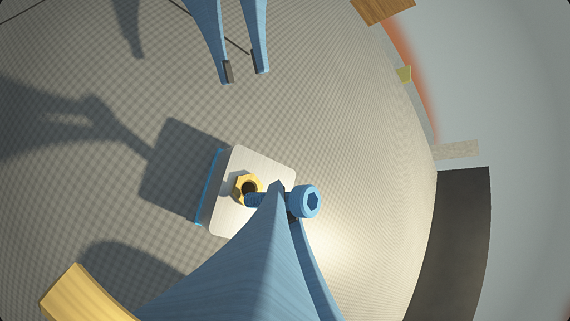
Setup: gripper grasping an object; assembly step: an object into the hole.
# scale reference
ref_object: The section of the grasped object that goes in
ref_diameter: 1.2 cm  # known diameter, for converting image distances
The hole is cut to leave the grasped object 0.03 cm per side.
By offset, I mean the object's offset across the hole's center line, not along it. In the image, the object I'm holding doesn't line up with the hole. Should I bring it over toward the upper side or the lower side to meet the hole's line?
upper
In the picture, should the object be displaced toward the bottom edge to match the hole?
No
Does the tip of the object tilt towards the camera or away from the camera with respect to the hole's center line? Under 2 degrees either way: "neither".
towards
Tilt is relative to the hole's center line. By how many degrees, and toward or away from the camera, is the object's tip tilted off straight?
8.6 degrees, toward the camera.
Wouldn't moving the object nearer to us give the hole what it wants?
No
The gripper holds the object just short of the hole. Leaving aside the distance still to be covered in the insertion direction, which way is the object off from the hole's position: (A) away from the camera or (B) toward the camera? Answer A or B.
B
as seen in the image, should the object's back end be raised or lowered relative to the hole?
it should be lowered.
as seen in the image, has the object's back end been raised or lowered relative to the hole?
it's been raised.
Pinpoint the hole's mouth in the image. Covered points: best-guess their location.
(249, 189)
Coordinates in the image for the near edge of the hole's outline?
(241, 188)
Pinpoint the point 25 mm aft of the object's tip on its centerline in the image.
(272, 201)
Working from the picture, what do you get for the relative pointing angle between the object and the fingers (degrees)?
52.4
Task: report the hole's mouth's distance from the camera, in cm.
15.9 cm
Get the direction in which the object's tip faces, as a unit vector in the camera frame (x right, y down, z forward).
[-0.72, 0.13, 0.68]
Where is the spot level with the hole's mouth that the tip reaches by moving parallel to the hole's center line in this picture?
(244, 199)
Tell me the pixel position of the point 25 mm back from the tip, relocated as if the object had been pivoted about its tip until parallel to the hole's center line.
(267, 203)
